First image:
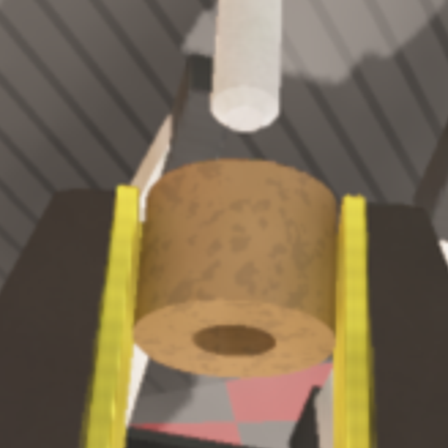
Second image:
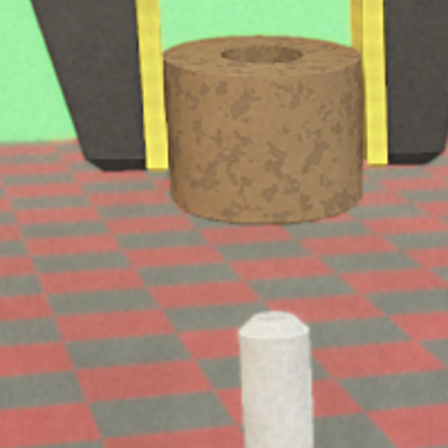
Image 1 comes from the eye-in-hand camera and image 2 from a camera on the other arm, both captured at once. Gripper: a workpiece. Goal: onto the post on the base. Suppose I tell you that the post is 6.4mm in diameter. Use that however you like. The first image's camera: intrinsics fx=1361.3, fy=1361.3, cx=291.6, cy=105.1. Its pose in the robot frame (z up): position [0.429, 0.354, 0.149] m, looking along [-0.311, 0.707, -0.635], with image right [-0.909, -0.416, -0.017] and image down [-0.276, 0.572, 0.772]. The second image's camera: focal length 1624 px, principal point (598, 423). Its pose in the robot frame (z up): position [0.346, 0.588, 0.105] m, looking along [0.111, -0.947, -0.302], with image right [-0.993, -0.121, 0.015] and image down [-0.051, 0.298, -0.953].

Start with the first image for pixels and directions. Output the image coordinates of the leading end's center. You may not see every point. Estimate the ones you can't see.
(241, 204)
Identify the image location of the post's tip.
(244, 119)
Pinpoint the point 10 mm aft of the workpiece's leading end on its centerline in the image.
(235, 308)
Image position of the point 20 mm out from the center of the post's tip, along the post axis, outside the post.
(235, 301)
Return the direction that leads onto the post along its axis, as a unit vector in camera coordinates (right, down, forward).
[0.02, -0.77, 0.63]
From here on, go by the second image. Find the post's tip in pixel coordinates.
(273, 316)
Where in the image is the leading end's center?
(268, 197)
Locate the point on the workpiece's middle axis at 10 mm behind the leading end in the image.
(263, 87)
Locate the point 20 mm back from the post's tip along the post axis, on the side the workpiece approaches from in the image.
(263, 95)
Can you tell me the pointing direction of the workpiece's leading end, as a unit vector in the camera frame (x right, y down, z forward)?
[-0.05, 0.91, 0.42]
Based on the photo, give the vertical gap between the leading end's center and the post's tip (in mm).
11
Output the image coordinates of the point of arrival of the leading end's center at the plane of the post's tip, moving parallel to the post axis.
(273, 312)
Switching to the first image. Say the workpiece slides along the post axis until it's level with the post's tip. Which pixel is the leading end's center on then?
(246, 110)
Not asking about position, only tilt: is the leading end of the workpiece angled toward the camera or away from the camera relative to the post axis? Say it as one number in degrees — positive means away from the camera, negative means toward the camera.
-8
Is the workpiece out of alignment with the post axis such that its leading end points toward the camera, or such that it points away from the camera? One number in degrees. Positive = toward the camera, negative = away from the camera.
+8
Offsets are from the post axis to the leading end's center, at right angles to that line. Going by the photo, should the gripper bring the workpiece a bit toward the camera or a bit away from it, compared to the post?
A bit away from the camera, 1 mm.
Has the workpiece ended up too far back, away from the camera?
No
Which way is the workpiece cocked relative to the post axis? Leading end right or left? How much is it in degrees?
0°
